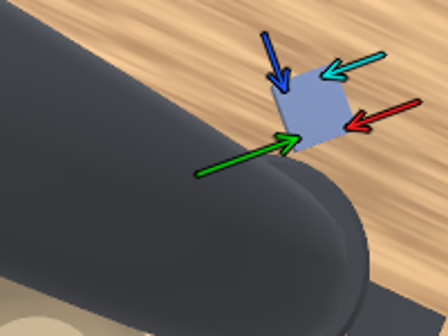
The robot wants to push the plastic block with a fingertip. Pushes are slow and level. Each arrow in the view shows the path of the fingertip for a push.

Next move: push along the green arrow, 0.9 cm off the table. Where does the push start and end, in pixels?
From [197, 174] to [297, 138]

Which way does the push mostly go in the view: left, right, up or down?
right

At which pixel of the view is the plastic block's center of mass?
[313, 108]

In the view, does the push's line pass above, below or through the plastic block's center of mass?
Below it

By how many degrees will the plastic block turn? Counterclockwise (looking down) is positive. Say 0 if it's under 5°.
45
